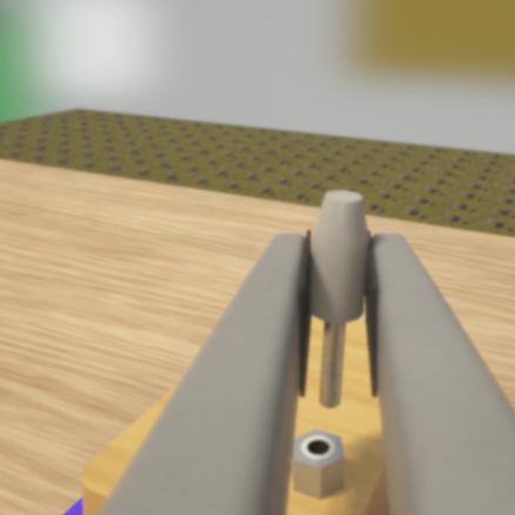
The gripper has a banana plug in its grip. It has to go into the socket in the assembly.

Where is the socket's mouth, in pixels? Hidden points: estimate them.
[318, 447]

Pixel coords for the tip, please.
[329, 403]

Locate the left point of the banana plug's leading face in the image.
[321, 403]

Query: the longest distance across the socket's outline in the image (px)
23 px

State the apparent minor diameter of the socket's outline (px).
16 px

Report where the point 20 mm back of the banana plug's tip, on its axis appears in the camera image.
[336, 298]

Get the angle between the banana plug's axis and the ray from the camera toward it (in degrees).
55.6 degrees

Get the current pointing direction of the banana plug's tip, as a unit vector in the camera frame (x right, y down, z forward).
[-0.06, 0.98, 0.17]

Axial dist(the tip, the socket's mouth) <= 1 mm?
No

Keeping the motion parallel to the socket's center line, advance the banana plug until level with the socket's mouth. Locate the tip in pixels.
[328, 453]

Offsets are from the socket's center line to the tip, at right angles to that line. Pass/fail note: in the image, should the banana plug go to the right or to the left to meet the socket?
To the left

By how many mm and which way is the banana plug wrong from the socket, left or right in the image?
1.9 mm right

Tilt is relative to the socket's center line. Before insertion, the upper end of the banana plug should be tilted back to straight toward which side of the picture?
Left

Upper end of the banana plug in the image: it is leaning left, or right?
right

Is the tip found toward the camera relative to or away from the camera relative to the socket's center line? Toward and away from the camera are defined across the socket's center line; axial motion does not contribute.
Toward

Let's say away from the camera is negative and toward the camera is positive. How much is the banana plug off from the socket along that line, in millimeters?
+1.6 mm

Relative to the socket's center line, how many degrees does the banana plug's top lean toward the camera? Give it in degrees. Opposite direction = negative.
-0.3
